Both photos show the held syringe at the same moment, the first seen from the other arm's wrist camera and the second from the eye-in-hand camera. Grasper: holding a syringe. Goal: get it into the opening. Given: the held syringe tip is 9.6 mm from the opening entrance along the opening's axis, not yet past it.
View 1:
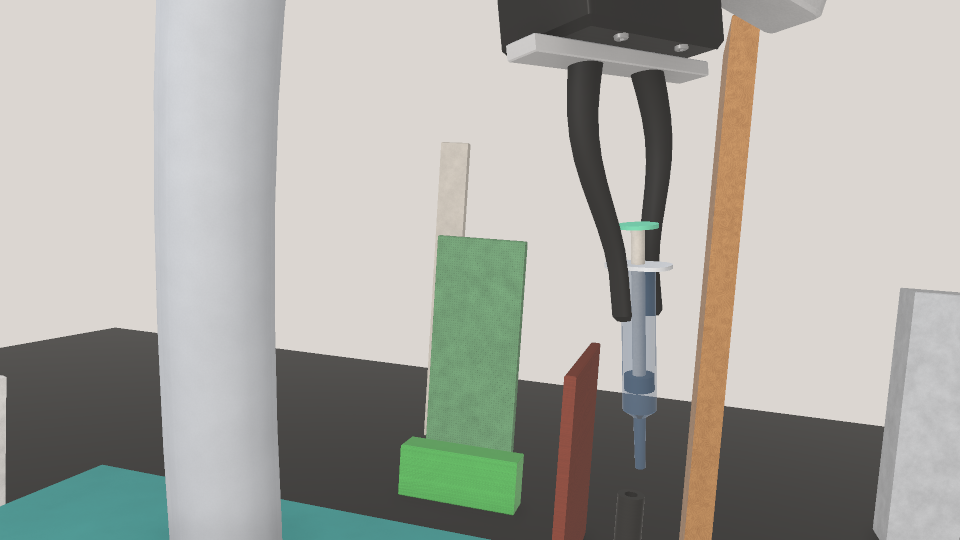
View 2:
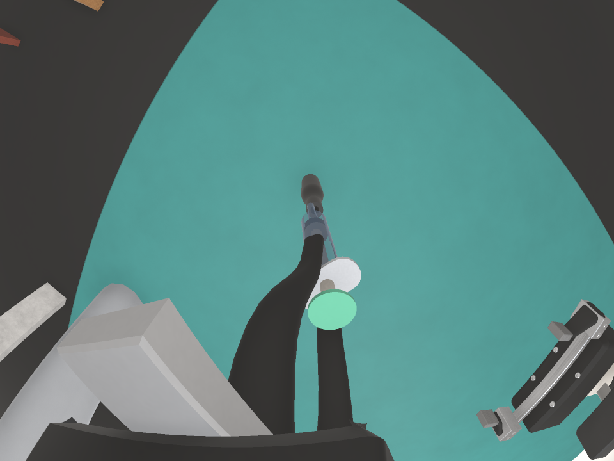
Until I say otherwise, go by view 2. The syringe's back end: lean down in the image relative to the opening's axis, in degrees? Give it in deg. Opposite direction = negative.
8

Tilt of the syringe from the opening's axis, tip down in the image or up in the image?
Up

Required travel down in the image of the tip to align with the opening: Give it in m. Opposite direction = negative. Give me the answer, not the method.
0.0048

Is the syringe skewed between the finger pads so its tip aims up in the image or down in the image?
Up

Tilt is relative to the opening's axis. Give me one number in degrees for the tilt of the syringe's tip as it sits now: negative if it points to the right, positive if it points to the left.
+3°

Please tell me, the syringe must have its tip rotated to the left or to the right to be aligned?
To the right.

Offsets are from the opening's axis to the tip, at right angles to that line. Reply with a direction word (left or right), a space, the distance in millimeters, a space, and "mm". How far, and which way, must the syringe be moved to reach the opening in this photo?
right 2.9 mm

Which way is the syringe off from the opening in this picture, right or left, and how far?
Left, 2.9 mm

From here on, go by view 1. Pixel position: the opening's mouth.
[631, 494]

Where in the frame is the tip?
[640, 467]

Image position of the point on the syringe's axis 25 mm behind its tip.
[639, 407]

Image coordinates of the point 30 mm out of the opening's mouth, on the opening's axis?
[637, 419]

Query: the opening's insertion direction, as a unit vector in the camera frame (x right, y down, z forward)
[-0.07, 0.99, 0.08]

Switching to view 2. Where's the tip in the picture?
[310, 205]

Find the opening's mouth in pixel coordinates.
[314, 210]

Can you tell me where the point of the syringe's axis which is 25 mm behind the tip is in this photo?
[313, 222]

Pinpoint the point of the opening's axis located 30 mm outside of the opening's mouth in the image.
[316, 223]

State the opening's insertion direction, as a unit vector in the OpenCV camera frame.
[-0.01, -0.29, 0.96]

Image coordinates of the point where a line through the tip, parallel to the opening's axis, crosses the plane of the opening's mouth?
[310, 202]

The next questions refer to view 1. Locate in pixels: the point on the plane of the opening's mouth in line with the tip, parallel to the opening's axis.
[638, 490]

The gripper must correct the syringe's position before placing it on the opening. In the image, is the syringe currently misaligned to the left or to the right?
To the right

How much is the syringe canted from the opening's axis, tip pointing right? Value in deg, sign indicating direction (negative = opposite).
5
